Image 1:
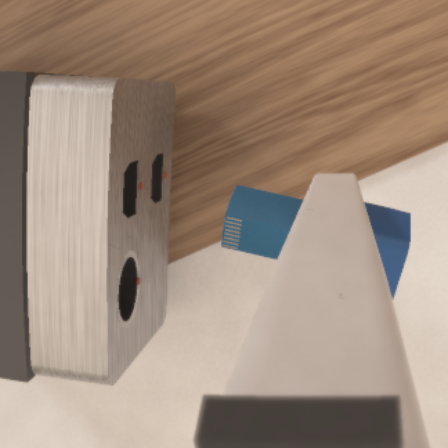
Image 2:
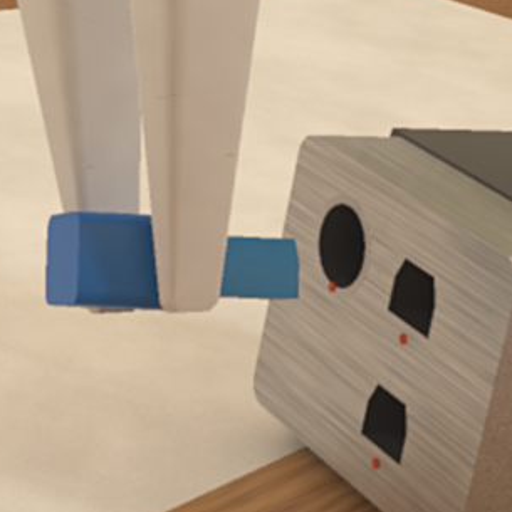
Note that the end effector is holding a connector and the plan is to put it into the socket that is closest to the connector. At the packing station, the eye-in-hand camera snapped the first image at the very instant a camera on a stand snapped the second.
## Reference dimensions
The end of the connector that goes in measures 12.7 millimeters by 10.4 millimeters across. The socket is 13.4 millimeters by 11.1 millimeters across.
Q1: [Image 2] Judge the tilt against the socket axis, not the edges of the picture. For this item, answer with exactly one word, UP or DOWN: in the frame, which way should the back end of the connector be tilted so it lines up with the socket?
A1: DOWN
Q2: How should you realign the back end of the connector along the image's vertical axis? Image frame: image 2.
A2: Tilt it down
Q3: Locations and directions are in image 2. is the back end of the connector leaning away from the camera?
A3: yes
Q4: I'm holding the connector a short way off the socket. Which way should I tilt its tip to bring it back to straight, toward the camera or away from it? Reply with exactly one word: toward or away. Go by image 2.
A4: away
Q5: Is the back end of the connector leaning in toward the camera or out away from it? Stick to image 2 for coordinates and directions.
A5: away
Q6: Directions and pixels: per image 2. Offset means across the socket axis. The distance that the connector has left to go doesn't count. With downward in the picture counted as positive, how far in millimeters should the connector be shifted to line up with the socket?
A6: +4.8 mm
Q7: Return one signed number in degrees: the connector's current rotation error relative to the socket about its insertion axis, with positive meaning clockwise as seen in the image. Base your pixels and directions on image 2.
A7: -23
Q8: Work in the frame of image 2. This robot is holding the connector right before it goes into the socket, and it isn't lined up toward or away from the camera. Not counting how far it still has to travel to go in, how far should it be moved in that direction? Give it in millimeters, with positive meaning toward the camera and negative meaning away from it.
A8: +2.8 mm
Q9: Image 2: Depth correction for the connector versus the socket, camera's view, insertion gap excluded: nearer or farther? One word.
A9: nearer
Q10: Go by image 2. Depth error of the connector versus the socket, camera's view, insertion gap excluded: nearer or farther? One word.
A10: farther
